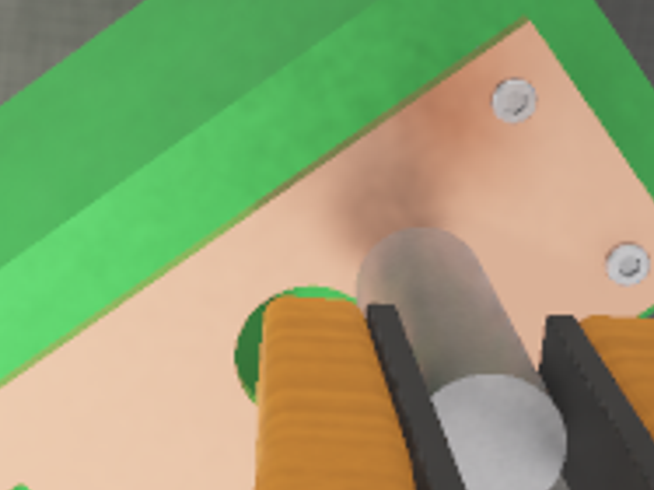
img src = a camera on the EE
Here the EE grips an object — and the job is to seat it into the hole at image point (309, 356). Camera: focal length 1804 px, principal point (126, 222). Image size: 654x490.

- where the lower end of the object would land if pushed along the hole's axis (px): (402, 249)
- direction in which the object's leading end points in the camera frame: [0.01, -0.31, 0.95]
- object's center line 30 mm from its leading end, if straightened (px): (477, 421)
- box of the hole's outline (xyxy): [234, 285, 384, 424]
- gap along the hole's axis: 11.2 mm
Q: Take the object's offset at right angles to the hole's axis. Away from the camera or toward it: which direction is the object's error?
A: Toward the camera.
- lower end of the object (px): (419, 287)
